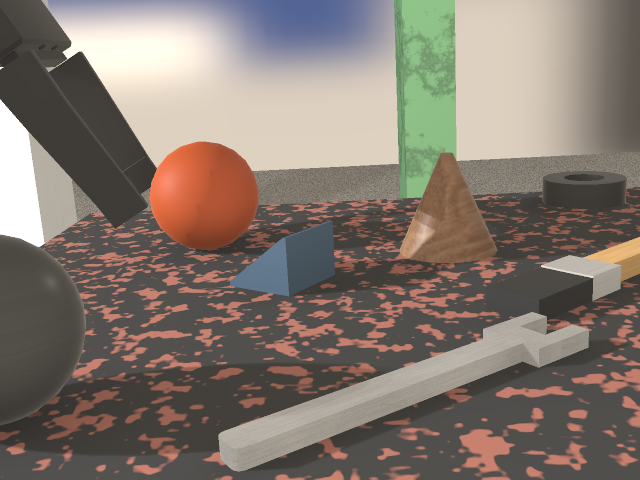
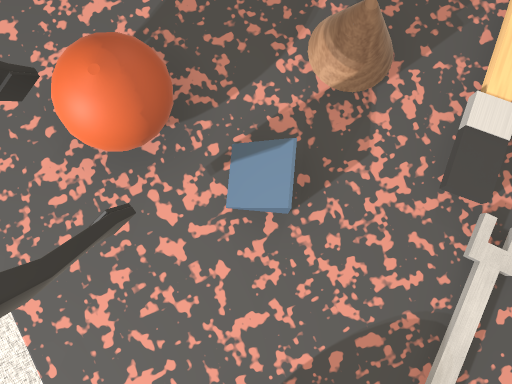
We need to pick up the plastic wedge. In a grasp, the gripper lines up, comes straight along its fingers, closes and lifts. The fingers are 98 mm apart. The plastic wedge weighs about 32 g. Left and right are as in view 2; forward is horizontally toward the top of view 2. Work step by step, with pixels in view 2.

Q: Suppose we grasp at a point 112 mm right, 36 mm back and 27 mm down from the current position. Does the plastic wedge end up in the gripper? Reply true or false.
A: Open fingertips: (211, 154) and (299, 272)
Their height above the table: 13 mm
Way in: clear.
The fingers overlap it by 5 mm from their tips.
They meet a corner or a slope.
That's too steep for friction to hold.
Answer: false
